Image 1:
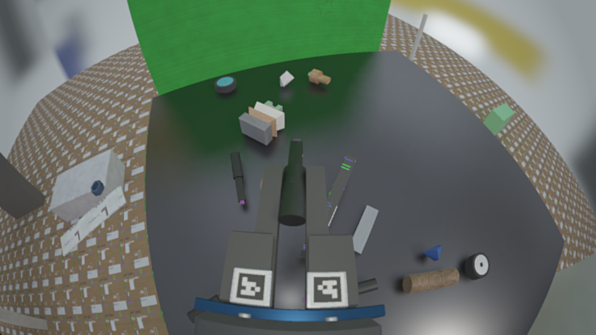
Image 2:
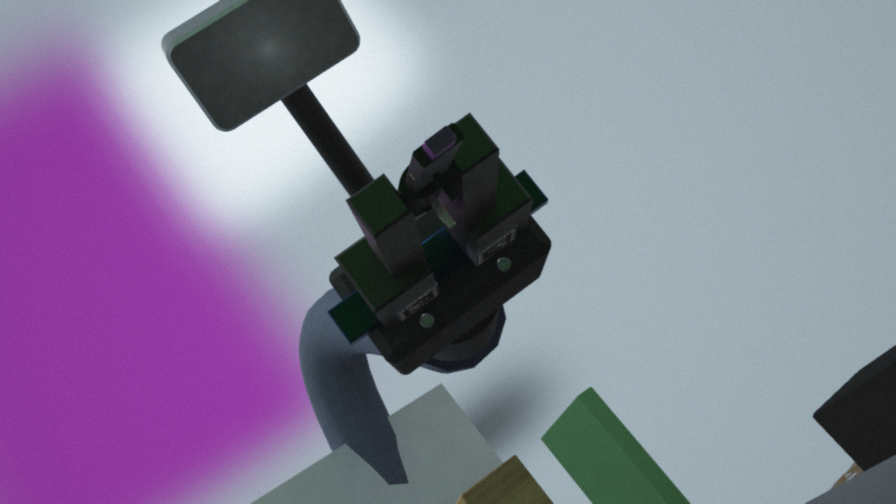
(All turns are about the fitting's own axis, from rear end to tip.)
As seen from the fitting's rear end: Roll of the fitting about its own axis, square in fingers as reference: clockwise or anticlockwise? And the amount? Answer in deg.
Clockwise, 2°

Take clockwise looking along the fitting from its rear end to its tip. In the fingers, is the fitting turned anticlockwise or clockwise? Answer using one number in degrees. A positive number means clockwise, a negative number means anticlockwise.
2
